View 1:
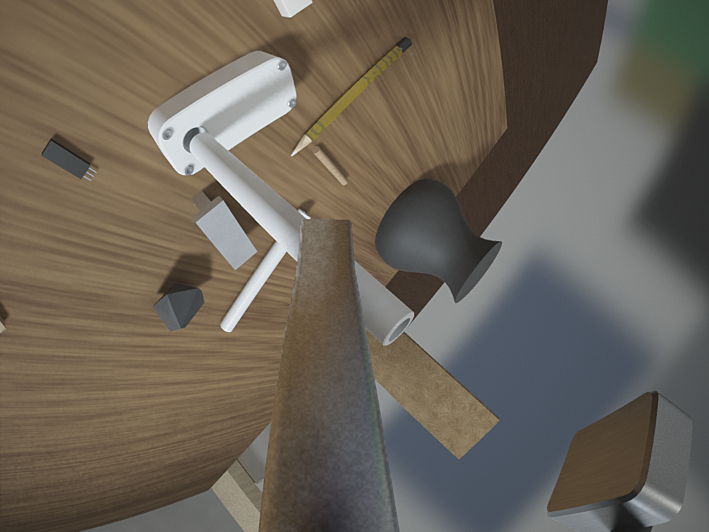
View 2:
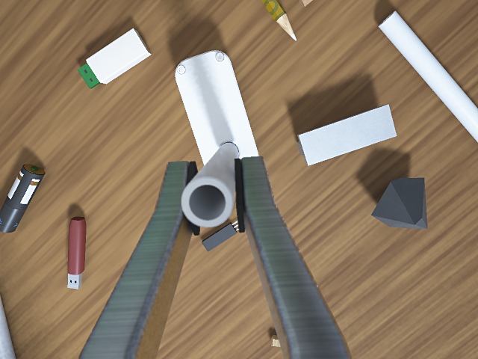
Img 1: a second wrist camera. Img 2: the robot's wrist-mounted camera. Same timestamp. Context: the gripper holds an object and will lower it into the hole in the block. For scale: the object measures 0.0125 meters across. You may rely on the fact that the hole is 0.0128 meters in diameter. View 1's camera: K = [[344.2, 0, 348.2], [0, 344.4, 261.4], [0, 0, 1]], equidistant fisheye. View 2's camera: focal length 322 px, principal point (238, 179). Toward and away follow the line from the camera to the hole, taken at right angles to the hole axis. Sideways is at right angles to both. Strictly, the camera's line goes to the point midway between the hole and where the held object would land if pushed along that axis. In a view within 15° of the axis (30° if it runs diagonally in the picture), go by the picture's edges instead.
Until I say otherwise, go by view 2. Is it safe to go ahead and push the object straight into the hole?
Yes. It's lined up and straight, so slide it straight in.
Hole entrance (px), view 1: (196, 139)
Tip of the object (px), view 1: (201, 144)
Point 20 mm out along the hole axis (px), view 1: (212, 155)
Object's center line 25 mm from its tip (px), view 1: (223, 165)
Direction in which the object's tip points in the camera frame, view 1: [-0.67, -0.60, 0.44]
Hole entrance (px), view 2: (228, 151)
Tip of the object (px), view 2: (228, 152)
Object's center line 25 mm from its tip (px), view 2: (226, 157)
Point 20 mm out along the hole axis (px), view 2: (227, 155)
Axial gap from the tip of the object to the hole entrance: 6.7 mm
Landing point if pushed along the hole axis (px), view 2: (228, 151)
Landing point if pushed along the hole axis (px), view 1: (196, 139)
